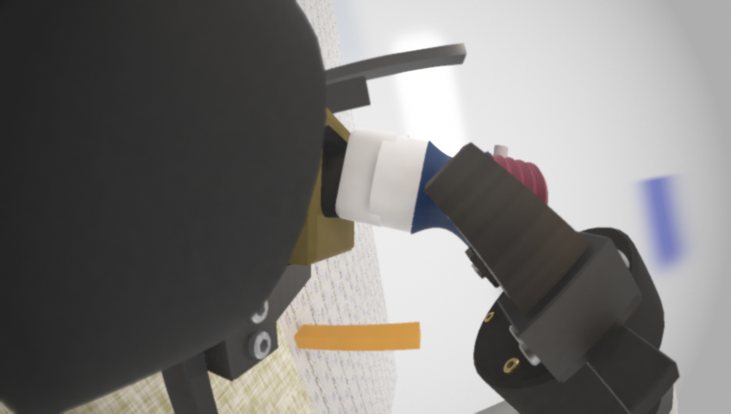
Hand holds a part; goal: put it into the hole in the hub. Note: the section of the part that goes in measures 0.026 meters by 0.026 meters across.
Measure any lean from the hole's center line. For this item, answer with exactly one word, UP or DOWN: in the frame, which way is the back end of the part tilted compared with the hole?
DOWN
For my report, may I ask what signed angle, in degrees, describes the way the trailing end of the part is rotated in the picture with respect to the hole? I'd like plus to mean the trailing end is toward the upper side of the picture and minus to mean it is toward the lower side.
-11°
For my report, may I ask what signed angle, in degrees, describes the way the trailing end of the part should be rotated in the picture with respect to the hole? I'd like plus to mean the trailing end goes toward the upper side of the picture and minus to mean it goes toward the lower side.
+11°
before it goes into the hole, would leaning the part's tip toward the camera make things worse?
no
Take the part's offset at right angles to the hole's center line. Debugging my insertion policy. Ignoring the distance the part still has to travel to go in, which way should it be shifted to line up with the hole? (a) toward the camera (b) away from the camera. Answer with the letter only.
a
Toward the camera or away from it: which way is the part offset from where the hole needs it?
Away
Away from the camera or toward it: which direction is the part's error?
Away from the camera.
